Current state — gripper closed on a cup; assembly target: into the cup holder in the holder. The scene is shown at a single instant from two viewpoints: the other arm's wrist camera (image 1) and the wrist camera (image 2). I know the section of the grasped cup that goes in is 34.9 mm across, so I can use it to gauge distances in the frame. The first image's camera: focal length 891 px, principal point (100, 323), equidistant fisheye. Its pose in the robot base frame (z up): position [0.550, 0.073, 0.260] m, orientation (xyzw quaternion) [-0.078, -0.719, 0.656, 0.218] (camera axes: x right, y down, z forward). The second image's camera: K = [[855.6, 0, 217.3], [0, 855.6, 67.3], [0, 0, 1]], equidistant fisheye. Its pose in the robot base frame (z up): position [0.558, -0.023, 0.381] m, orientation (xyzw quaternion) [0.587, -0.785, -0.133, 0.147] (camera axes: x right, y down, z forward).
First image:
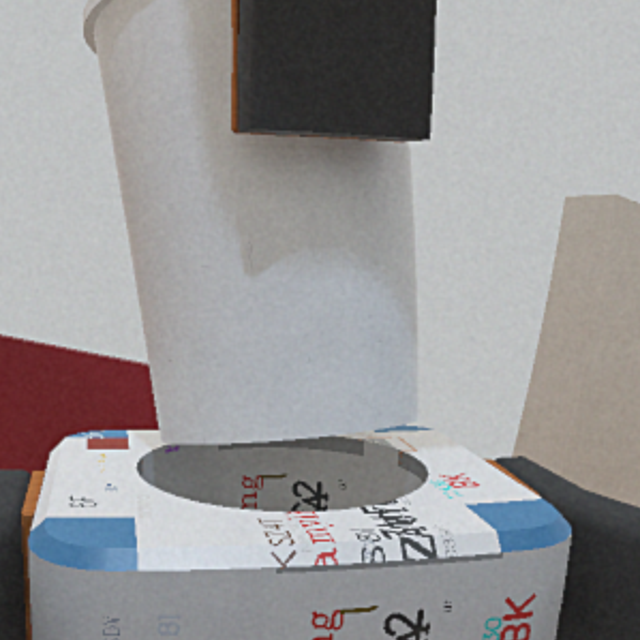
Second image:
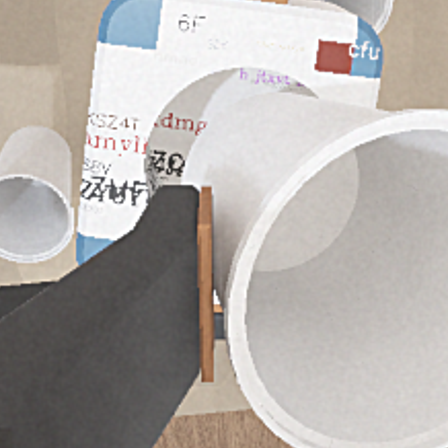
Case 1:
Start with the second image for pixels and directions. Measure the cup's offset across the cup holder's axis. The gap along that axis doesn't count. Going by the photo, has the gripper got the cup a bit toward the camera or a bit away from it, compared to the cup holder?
A bit away from the camera, 4.0 mm.
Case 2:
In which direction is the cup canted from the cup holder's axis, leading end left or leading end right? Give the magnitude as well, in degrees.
left, 11 degrees
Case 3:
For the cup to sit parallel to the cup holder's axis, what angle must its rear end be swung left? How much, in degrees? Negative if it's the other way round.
11
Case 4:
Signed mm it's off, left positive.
-4.1 mm
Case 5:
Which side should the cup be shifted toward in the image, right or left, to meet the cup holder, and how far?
Left, 4.1 mm
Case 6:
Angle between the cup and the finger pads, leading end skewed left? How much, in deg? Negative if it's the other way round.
13
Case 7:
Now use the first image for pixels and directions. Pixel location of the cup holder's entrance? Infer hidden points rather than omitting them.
(282, 465)
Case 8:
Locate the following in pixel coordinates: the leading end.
(289, 429)
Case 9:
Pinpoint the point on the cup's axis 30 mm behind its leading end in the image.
(269, 209)
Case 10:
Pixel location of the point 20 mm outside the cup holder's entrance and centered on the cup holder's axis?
(286, 311)
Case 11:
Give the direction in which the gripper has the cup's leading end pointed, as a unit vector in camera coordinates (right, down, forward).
[0.08, 0.99, -0.07]
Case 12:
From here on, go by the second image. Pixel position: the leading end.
(274, 185)
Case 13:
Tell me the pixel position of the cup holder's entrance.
(245, 166)
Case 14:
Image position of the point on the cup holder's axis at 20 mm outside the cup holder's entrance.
(254, 200)
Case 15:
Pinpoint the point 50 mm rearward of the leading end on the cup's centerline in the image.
(384, 276)
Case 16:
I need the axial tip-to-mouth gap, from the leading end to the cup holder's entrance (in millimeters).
3.5 mm
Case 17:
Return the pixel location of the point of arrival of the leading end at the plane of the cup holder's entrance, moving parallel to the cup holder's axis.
(272, 179)
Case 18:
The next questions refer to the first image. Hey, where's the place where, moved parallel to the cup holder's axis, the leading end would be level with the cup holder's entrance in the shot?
(289, 454)
